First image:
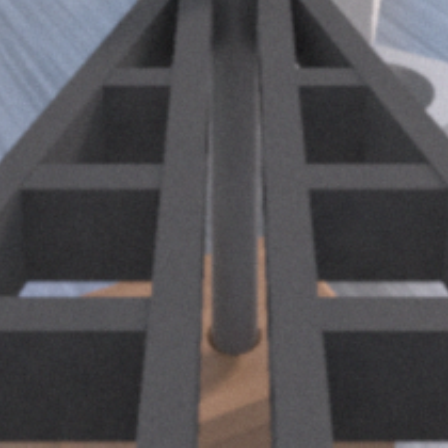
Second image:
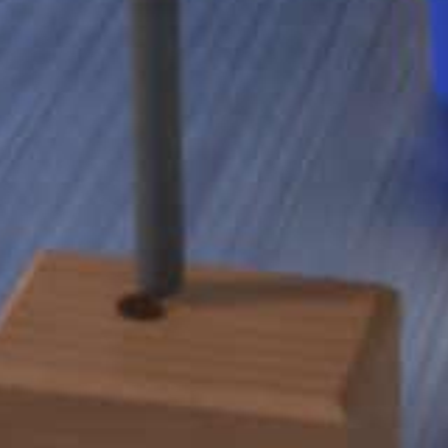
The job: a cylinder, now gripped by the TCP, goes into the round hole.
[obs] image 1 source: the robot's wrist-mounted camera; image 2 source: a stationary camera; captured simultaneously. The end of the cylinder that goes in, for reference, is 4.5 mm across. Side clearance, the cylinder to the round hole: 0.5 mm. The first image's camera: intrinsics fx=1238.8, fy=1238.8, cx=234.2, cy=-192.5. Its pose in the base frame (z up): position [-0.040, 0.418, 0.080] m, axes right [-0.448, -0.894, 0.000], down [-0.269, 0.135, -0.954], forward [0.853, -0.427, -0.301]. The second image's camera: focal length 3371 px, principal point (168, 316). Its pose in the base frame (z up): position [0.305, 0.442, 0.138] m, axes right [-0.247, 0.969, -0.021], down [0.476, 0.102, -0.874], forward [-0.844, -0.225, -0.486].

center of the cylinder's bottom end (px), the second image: (160, 295)
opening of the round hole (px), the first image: (233, 335)
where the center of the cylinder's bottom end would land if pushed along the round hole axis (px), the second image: (160, 297)
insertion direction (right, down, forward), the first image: [0.00, 0.95, 0.30]
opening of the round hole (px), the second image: (146, 306)
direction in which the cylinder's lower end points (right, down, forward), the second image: [0.02, 0.87, 0.49]
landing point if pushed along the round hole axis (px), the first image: (234, 350)

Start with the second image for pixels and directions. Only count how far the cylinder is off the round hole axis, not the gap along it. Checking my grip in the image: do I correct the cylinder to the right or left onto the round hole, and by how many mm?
Left, 1.3 mm

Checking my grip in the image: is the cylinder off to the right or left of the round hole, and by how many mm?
Right, 1.3 mm

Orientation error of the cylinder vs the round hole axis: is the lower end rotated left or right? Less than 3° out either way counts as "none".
none
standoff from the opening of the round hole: 0.1 mm
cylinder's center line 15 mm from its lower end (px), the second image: (157, 145)
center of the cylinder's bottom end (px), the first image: (234, 349)
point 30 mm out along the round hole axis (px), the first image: (233, 66)

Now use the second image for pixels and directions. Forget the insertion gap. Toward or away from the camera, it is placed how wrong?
Too far away from the camera

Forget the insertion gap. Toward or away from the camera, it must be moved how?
Toward the camera
